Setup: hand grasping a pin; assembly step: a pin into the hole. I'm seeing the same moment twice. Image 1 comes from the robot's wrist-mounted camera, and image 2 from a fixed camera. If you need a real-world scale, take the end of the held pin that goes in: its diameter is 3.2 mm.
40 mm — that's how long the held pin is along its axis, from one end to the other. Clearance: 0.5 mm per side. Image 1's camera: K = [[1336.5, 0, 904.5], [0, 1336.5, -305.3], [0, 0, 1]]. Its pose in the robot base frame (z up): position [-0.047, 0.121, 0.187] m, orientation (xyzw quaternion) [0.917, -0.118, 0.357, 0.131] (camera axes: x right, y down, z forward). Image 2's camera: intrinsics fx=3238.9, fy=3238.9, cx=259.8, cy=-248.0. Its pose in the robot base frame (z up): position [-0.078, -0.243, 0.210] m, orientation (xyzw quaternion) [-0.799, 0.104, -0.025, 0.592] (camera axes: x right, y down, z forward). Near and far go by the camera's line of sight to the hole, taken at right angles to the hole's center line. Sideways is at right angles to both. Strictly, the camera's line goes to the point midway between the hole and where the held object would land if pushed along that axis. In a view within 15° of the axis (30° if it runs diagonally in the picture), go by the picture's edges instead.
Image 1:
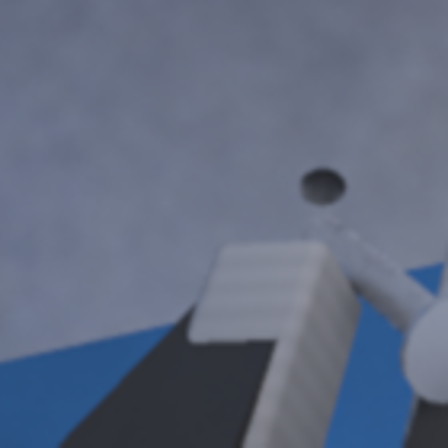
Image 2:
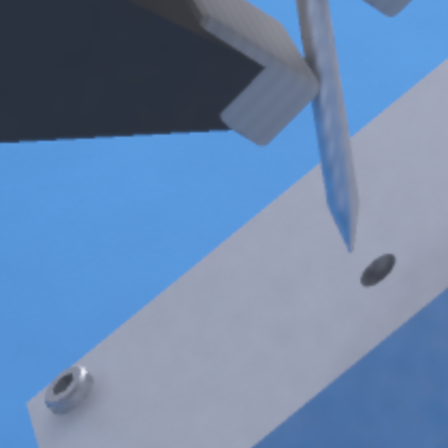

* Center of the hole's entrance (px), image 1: [322, 187]
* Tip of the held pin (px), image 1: [307, 221]
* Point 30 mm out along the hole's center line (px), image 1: [232, 444]
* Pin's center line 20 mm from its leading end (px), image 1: [372, 276]
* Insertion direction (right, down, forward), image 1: [-0.18, -0.30, 0.94]
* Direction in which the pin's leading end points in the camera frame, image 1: [-0.62, 0.08, 0.78]
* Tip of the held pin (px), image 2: [351, 251]
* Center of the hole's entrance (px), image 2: [378, 270]
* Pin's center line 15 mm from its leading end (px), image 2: [327, 102]
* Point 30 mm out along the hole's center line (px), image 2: [192, 61]
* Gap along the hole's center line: 4 mm
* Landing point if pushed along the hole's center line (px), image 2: [374, 277]
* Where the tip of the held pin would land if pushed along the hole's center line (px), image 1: [316, 194]
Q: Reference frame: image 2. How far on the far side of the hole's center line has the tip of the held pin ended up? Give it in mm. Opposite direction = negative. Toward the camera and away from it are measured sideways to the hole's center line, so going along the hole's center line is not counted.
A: -1
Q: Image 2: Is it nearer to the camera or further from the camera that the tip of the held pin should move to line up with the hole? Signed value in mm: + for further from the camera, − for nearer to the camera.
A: 1
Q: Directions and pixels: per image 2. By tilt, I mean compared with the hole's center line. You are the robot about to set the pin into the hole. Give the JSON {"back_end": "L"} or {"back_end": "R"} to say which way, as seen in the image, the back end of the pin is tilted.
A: {"back_end": "R"}
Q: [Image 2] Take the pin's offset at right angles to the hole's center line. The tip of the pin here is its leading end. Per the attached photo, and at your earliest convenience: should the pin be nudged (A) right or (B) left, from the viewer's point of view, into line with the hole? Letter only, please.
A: A
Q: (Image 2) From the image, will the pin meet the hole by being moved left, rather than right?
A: No
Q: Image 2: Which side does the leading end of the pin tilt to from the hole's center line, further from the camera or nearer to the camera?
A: Nearer
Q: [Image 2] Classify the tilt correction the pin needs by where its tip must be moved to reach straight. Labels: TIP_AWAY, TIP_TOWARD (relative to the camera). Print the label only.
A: TIP_AWAY
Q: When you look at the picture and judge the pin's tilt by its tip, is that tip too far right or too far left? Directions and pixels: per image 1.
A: The tip is too far left.
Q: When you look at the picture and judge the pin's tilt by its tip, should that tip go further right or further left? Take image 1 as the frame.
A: The tip should go further right.
